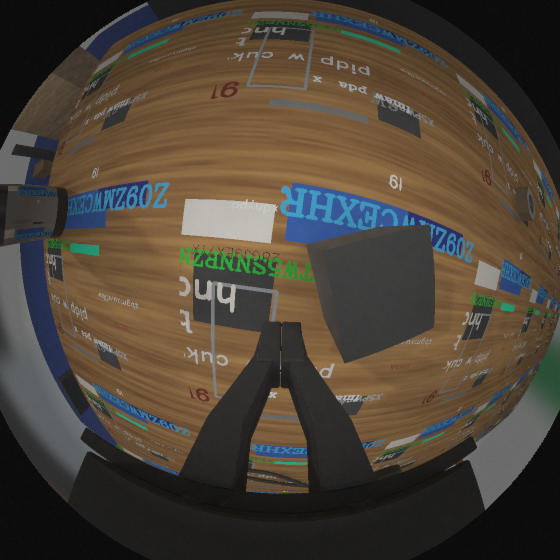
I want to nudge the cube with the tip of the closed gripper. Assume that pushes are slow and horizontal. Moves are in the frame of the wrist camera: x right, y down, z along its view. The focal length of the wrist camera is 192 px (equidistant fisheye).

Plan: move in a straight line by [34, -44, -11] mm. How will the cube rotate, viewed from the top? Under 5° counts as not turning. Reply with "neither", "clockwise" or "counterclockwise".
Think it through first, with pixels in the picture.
The push goes from [281, 336] to [356, 243].
In the picture, it goes mostly up.
The center of mass is at [368, 282]. Projected to the push's height, it's at [372, 284].
The push's line passes left of the center of mass.
Pushing up, left of the center of mass, turns it clockwise.
Answer: clockwise

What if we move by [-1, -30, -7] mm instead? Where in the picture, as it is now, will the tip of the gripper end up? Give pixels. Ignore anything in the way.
[278, 274]

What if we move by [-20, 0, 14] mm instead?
[245, 329]

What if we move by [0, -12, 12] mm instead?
[280, 309]

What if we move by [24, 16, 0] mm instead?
[327, 364]

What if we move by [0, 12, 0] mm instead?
[281, 359]
